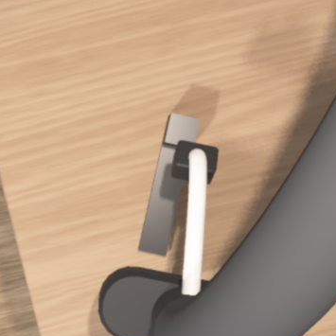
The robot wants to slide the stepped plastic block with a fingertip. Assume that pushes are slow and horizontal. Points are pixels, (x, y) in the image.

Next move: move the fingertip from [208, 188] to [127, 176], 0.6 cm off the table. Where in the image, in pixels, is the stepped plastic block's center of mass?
[171, 166]

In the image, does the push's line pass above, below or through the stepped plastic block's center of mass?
Below it

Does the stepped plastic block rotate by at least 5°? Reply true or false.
true
